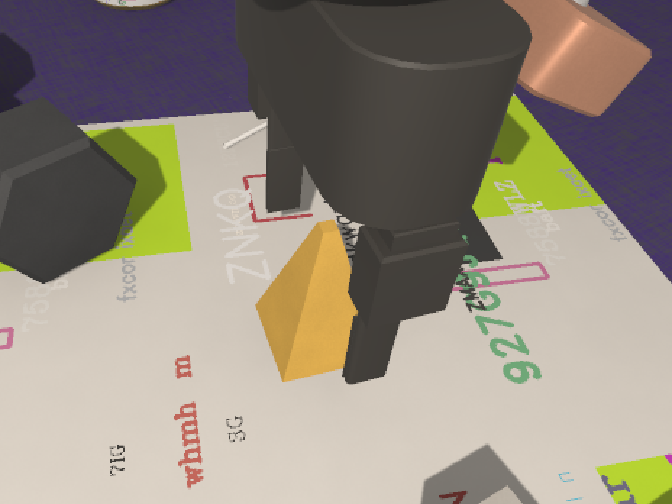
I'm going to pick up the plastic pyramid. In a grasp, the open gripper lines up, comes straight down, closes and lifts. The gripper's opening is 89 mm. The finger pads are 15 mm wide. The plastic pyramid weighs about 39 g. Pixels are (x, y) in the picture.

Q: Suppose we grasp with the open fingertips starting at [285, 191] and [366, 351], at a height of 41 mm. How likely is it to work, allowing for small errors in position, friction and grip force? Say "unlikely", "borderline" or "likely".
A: likely
